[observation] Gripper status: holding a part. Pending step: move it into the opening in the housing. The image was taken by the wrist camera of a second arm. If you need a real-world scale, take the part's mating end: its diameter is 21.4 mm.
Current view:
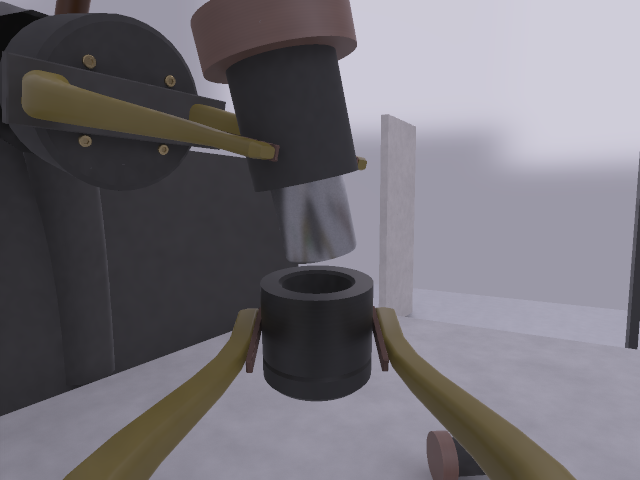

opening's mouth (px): x=316, y=280
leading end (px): x=322, y=253
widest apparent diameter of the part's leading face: 68 px
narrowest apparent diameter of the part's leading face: 15 px
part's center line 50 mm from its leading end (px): x=284, y=79
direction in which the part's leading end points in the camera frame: [0.20, 0.96, 0.20]
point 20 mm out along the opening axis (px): x=316, y=216
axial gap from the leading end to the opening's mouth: 9.1 mm
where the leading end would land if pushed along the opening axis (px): x=322, y=282
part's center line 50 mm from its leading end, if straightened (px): x=321, y=74
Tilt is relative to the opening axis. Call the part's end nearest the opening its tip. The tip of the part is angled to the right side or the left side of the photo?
It is angled to the right side.
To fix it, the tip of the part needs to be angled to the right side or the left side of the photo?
It needs to be angled to the left side.
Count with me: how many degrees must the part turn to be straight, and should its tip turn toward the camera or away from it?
2 degrees, away from the camera.
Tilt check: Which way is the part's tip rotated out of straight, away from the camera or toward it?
The tip is rotated 2° toward the camera.
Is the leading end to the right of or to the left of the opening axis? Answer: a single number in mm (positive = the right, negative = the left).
1.6
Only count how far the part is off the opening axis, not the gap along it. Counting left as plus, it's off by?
-1.6 mm
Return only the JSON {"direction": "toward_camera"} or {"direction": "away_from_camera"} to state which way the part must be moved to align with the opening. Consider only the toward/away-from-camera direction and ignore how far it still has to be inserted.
{"direction": "away_from_camera"}
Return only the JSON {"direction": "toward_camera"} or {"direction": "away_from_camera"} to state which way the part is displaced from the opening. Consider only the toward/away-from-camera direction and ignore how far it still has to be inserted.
{"direction": "toward_camera"}
